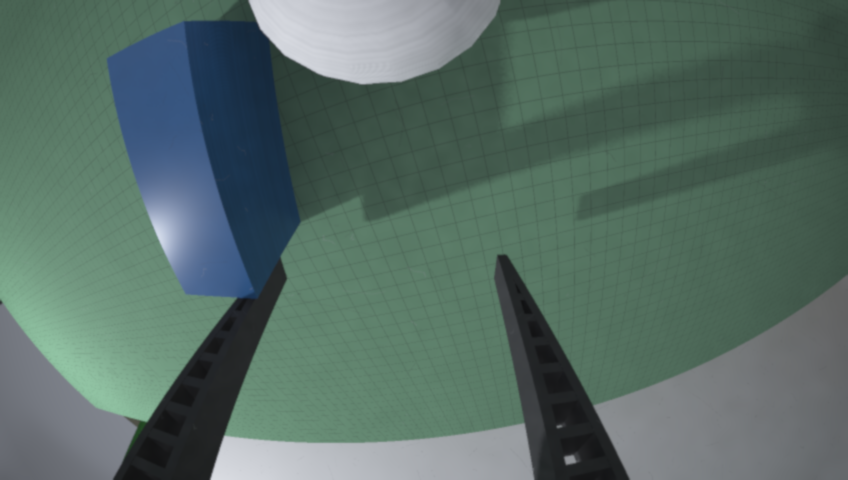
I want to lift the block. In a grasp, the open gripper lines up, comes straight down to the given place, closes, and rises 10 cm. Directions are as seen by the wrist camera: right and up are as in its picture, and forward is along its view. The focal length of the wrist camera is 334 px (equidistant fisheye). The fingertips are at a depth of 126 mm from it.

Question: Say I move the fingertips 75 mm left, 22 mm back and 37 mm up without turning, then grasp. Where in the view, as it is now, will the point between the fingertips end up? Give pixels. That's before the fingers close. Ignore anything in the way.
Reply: (190, 171)

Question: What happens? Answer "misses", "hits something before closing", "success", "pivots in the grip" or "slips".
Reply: success

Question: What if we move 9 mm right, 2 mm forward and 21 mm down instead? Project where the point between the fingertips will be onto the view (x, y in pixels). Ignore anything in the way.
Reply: (410, 320)
